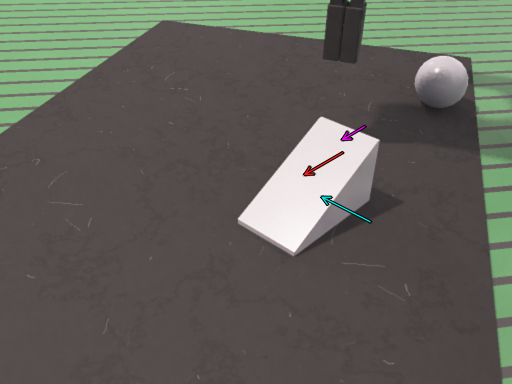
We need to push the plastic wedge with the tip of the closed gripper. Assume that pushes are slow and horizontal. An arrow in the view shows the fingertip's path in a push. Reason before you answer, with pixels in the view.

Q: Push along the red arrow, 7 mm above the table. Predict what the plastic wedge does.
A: Center of mass: (318, 184)
Path: (342, 152) to (304, 174)
Looking along the push, its line passes 19 mm right of the center of mass.
Pushing on the right turns it counterclockwise.
Answer: It slides, and turns counterclockwise by about 25° (seen from above).
